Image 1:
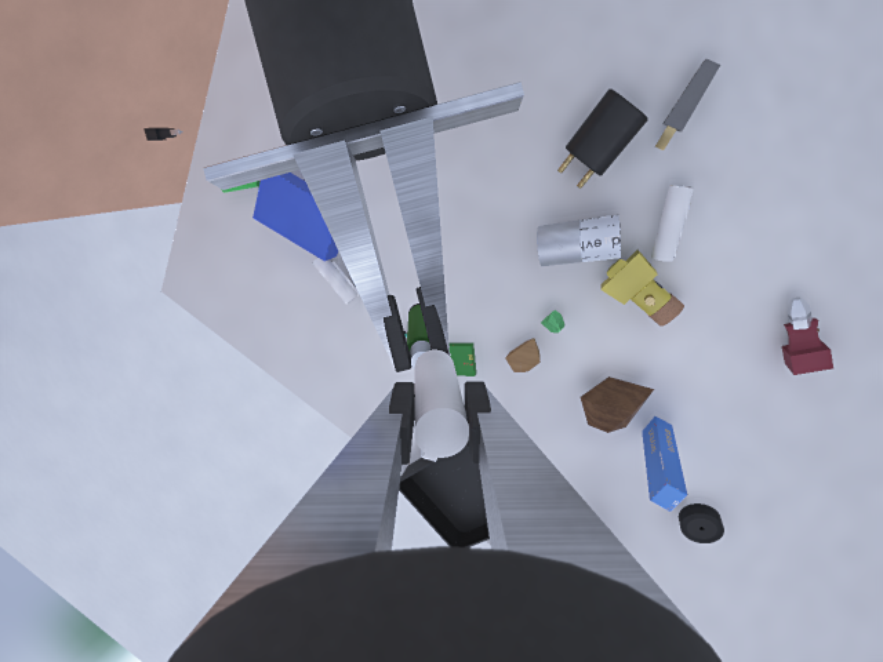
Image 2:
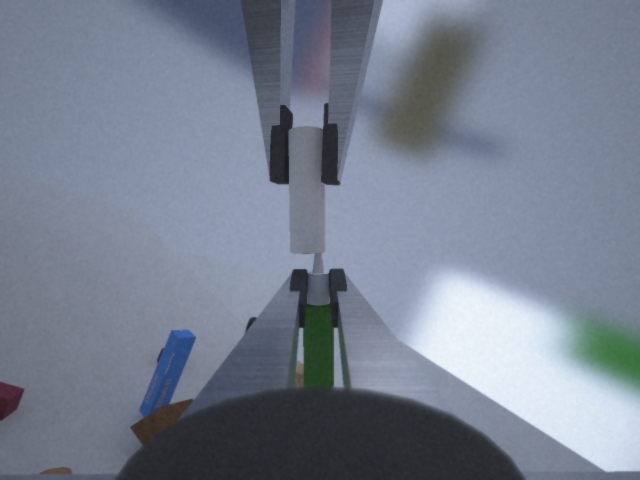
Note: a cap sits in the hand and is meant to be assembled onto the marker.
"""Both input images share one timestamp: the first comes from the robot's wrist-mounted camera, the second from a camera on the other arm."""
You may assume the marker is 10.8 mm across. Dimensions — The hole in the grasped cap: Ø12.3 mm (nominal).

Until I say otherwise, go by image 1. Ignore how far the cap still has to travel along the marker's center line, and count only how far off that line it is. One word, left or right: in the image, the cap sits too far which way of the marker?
right

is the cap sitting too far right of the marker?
yes

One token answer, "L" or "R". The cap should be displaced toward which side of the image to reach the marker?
L
